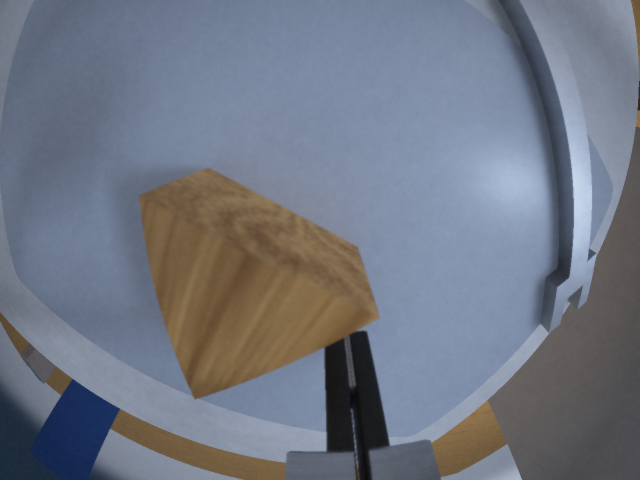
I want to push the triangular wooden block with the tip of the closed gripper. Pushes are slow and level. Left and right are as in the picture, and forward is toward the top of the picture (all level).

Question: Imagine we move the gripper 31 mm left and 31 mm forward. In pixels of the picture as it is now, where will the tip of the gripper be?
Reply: [267, 286]

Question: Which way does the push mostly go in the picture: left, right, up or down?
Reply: left

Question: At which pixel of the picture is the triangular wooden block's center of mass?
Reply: [242, 289]

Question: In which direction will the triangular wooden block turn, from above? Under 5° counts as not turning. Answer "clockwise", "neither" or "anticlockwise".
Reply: neither
